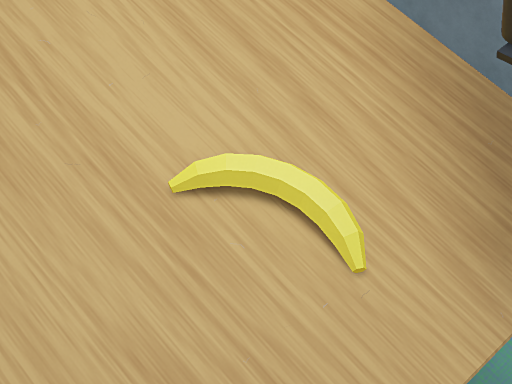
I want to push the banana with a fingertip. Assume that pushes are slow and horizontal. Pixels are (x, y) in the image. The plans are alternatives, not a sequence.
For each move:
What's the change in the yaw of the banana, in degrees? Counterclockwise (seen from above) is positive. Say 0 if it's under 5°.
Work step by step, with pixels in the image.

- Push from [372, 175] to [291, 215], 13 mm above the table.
Center of mass: [279, 190]
Looking along the push, its line passes 25 mm left of the center of mass.
Pushing on the left turns it clockwise.
Answer: -22

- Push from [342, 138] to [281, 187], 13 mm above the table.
Center of mass: [279, 190]
Looking along the push, its line passes 1 mm right of the center of mass.
That leaves almost no lever to turn it.
Answer: 0
